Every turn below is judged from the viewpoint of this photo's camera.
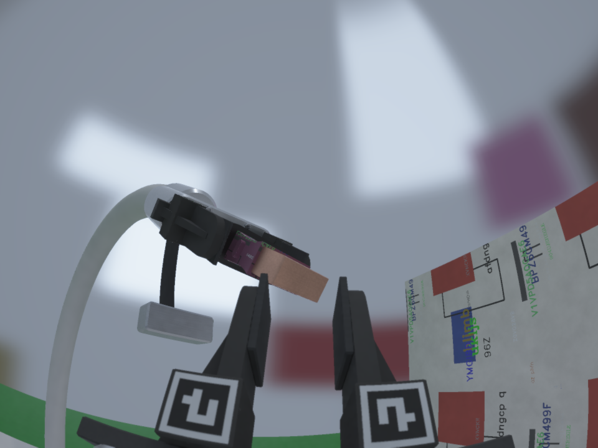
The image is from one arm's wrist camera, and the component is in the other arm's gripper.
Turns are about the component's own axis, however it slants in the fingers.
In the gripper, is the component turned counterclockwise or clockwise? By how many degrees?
6° clockwise

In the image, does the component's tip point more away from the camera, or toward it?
toward
